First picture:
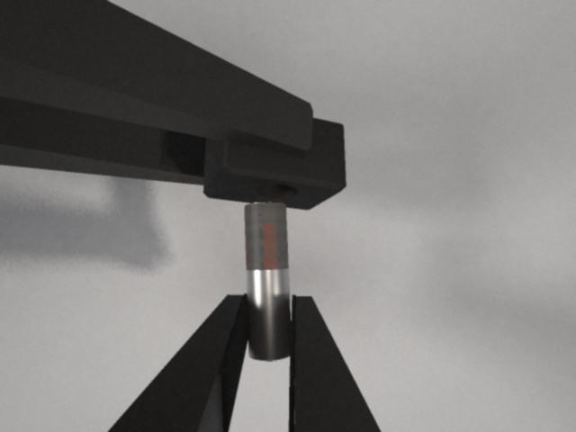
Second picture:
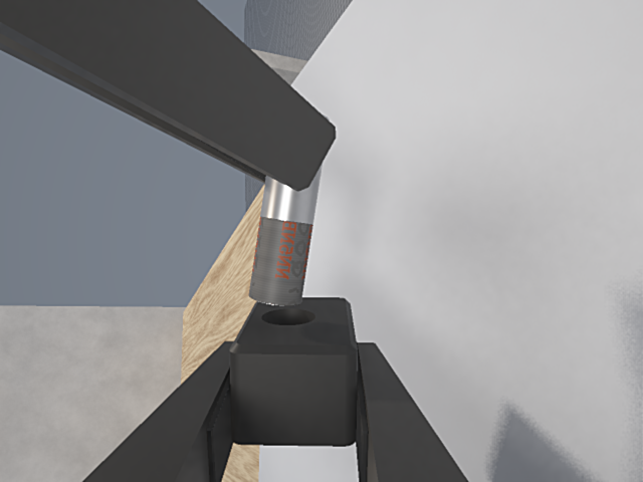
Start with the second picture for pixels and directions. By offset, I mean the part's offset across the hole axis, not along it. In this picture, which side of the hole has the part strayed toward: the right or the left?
It has strayed toward the left.

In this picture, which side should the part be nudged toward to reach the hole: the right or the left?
It should be nudged toward the right.

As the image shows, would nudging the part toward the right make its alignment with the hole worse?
No

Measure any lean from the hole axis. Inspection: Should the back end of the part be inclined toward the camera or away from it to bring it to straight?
The back end should be inclined 5° toward the camera.

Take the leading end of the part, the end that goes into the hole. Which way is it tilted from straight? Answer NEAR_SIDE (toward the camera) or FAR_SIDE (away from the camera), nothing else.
NEAR_SIDE

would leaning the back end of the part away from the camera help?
no

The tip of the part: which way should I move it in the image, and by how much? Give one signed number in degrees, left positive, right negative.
-9°

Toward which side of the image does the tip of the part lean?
Left

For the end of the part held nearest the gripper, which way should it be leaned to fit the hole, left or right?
left

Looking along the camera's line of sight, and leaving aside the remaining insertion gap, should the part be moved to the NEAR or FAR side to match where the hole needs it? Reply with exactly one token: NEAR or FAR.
FAR

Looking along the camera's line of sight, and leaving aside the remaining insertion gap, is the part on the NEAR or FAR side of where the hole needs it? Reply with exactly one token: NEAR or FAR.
NEAR

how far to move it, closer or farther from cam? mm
farther, 5 mm
